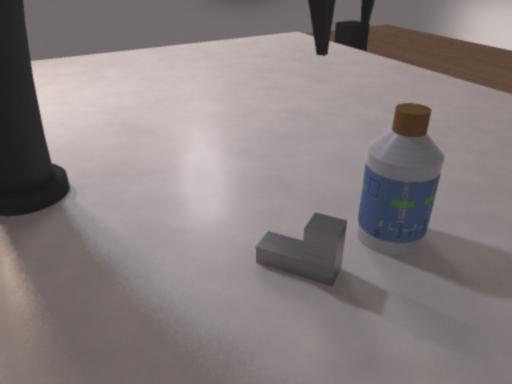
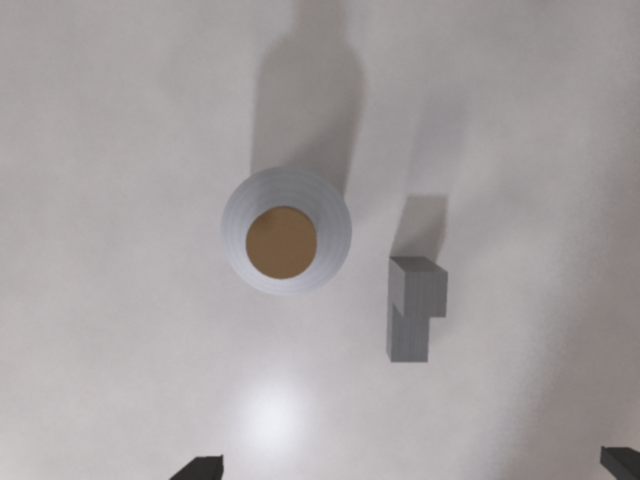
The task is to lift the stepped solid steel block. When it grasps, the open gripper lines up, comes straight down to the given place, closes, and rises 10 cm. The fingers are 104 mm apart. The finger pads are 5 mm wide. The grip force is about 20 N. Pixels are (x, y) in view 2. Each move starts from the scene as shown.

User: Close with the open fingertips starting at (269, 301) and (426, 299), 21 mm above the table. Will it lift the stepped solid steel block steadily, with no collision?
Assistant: No

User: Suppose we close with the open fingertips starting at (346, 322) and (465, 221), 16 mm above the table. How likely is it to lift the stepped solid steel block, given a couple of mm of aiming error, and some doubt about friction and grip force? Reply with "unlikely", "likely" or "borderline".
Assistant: borderline

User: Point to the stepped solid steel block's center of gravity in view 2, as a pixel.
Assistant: (412, 300)

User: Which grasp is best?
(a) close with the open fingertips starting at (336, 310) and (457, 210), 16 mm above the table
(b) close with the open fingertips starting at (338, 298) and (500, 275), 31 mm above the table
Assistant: (b)

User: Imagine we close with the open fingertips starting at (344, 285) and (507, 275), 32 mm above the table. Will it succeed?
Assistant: Yes.

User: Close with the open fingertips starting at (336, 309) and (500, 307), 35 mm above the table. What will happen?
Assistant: It's held firmly, and lifts cleanly.

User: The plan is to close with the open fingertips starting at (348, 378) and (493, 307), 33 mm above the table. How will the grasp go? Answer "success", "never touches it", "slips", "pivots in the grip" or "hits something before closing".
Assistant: never touches it

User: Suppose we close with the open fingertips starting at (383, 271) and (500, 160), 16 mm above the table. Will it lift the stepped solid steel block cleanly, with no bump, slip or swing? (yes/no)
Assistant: no

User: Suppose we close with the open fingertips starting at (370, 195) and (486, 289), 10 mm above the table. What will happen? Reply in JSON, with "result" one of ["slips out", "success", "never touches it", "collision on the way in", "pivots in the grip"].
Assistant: {"result": "never touches it"}

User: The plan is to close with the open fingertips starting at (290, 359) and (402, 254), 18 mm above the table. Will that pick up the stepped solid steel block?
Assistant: No

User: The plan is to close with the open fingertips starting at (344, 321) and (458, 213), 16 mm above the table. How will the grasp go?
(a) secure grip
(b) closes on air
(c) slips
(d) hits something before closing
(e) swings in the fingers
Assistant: c

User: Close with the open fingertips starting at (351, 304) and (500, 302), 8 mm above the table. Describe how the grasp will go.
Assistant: It's held firmly, and lifts cleanly.
